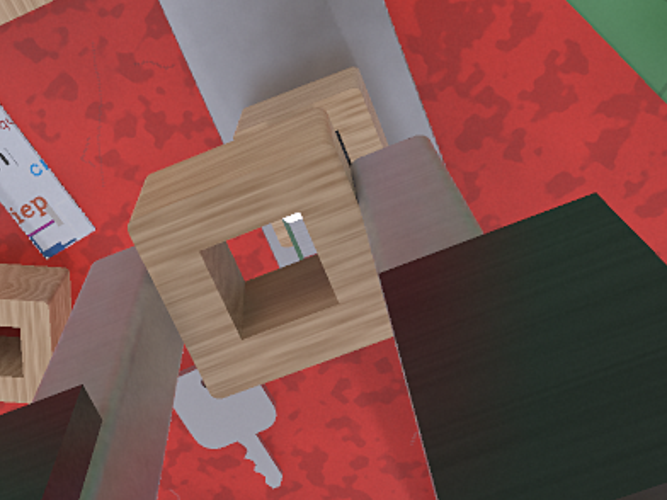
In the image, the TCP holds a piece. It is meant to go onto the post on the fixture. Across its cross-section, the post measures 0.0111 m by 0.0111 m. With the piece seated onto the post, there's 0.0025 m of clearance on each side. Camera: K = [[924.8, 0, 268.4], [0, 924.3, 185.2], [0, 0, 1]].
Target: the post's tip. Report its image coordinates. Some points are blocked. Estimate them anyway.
x=315, y=233
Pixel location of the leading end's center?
x=269, y=225
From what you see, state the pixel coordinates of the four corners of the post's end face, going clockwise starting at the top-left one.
x=288, y=223, x=326, y=209, x=341, y=244, x=303, y=257
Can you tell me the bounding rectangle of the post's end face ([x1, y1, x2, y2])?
[288, 209, 341, 257]
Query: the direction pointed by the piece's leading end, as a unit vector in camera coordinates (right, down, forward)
[0.00, -0.33, 0.94]
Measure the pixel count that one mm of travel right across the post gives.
4.8
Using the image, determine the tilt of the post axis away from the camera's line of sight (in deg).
24°
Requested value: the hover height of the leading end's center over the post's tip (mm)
29.8 mm
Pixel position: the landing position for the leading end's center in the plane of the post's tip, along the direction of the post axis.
x=280, y=166
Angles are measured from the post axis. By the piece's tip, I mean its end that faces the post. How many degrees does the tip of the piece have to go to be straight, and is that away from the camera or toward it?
2°, toward the camera
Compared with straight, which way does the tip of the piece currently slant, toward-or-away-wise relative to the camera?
Away from the camera
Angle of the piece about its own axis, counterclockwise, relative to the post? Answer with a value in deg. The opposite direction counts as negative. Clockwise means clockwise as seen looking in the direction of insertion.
0
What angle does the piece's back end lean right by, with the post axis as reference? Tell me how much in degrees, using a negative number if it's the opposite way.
4
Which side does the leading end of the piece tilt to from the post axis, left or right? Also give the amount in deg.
Left, 4°
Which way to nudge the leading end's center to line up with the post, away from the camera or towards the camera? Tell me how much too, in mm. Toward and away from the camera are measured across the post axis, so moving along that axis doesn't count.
Away, 14.0 mm
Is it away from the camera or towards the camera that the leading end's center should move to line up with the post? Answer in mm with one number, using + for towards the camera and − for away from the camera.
-14.0
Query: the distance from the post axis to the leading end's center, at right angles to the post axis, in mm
16.5 mm
